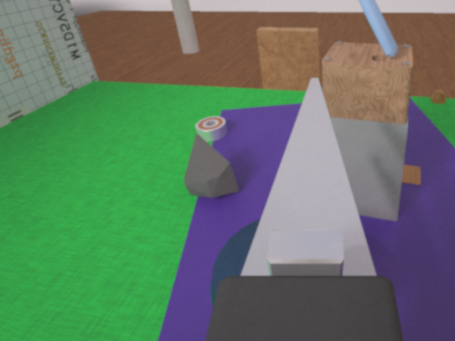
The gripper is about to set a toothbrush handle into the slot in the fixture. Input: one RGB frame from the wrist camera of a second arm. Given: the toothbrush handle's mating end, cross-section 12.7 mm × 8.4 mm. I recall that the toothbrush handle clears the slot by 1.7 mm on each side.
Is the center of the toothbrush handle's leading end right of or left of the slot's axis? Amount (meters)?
0.0110 m right

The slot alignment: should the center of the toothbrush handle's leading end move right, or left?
left
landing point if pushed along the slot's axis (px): [392, 61]

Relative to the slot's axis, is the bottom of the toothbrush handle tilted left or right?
right
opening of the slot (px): [379, 58]

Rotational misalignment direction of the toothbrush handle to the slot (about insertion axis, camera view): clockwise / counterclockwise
clockwise

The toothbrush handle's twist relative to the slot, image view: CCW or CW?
CW
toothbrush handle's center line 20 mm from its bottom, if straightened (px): [395, 29]
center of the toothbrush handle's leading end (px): [393, 54]

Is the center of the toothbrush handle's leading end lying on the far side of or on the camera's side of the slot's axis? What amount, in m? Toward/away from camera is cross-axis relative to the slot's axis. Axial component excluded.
Hard to tell from this view: somewhere between 0.0090 m to the camera's side and 0.0020 m to the far side. A closer look or another angle would help.
